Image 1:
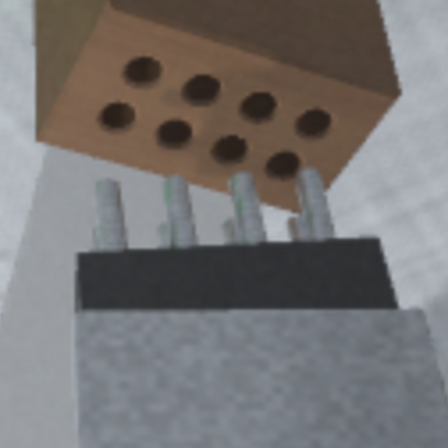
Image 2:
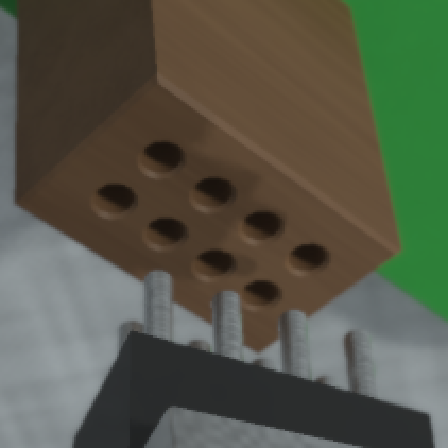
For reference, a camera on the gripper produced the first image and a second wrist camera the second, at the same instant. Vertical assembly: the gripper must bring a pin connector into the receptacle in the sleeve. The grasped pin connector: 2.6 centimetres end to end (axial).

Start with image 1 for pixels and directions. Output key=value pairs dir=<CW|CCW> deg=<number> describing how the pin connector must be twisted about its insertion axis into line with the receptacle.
dir=CW deg=21

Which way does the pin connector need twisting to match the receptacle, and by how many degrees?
Clockwise, 21°

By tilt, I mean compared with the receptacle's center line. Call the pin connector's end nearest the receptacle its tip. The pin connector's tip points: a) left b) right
a

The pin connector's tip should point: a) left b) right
b

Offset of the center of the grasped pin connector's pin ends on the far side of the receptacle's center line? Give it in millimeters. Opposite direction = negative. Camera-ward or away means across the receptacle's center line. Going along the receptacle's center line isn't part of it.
-1

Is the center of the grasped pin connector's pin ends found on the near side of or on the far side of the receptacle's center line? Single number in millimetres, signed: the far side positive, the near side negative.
-1

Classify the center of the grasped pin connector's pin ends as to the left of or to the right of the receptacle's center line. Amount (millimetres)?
2 mm left

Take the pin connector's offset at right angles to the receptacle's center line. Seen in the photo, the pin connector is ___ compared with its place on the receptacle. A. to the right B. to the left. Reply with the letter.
B
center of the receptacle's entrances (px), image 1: (217, 121)
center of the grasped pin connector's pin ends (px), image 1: (204, 205)
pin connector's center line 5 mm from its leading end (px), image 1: (214, 255)
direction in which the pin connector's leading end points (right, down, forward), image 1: [-0.10, -0.79, 0.60]
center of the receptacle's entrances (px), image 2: (213, 231)
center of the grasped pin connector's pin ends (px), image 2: (244, 334)
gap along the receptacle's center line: 10 mm
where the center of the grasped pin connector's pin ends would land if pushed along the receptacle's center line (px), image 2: (233, 240)
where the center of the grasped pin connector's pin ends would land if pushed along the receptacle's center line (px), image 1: (195, 118)

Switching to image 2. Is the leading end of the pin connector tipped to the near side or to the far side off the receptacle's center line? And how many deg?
3° to the far side

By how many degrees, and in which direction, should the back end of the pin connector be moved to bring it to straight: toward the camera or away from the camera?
3°, away from the camera
